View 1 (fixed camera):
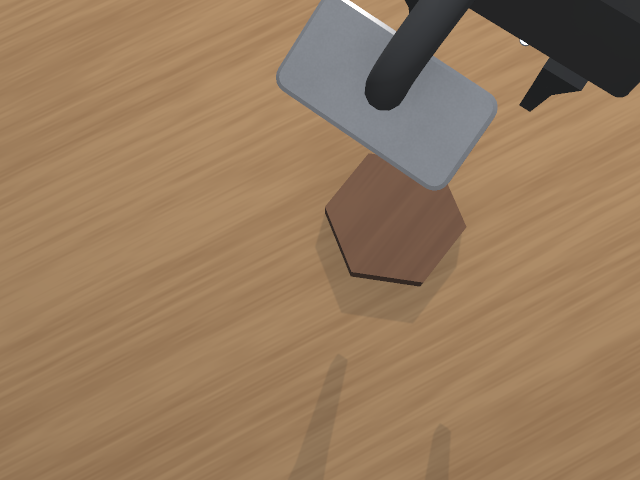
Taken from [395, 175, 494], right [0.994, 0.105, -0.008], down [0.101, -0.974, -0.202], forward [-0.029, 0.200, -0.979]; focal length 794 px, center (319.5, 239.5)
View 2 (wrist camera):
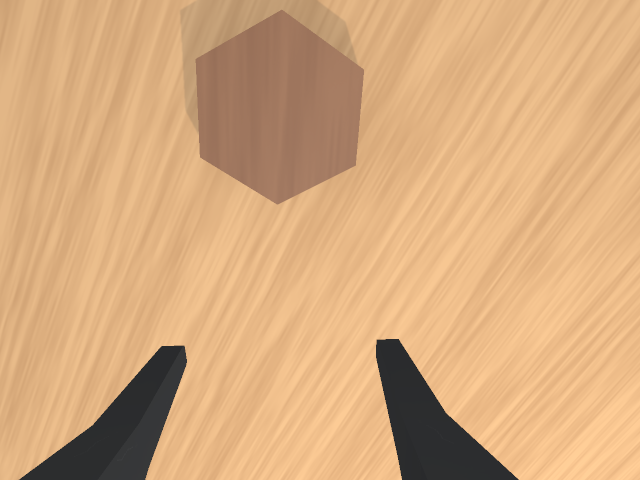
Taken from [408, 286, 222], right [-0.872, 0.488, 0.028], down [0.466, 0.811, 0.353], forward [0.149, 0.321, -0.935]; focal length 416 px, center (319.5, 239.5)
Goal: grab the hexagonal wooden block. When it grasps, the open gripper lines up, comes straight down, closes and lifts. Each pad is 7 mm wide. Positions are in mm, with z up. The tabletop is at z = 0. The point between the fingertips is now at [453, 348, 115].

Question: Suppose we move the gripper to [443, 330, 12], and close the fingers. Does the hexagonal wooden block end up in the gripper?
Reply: No

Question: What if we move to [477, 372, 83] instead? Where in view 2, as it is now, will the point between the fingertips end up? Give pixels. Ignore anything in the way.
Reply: [264, 371]

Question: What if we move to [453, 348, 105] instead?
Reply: [283, 331]

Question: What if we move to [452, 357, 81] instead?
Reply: [297, 313]

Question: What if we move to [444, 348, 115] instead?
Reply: [306, 337]
